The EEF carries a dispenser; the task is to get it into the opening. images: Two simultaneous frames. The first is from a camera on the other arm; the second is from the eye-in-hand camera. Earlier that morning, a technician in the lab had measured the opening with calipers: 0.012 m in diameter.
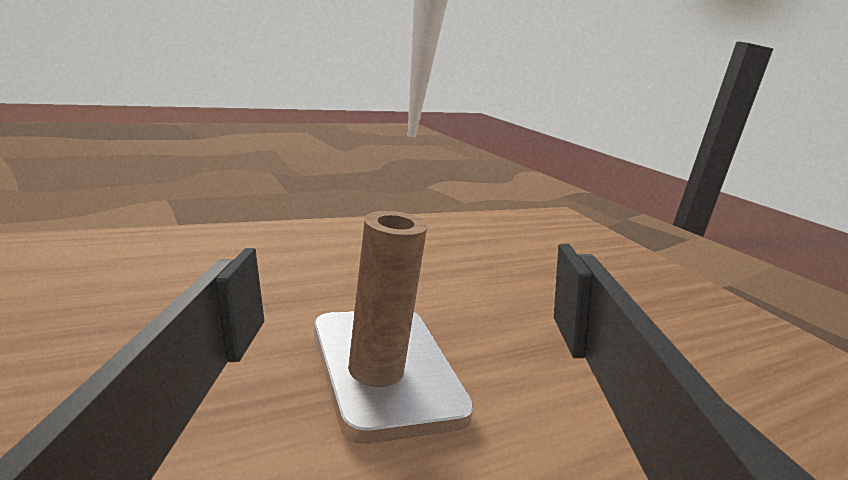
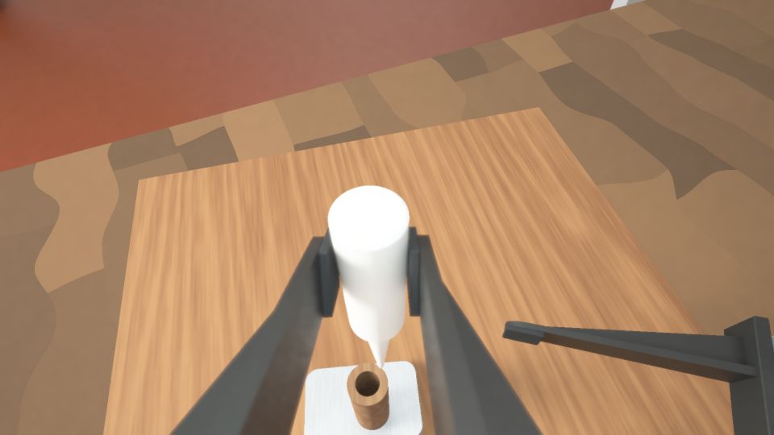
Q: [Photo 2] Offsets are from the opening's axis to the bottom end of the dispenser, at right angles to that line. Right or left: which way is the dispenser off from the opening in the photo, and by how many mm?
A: Right, 7.3 mm
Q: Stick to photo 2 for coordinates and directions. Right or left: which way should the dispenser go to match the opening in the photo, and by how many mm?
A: Left, 7.3 mm
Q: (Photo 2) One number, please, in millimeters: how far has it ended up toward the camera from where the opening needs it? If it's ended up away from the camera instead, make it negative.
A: +1.9 mm
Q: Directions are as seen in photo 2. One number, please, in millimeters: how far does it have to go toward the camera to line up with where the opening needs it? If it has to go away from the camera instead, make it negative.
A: -1.9 mm
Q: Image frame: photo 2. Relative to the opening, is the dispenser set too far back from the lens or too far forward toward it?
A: Too far forward toward the lens, 1.9 mm.
